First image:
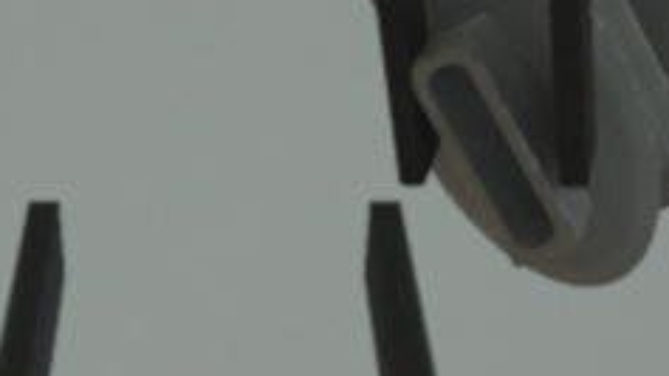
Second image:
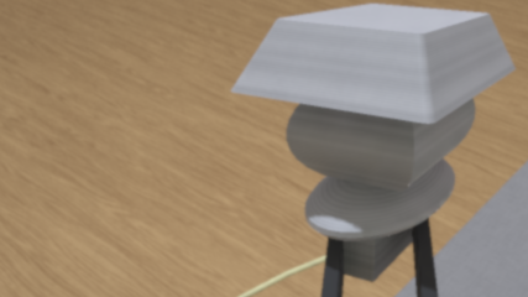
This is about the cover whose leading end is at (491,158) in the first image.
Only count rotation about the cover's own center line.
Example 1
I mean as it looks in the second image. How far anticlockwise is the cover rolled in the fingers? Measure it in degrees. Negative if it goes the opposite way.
-25
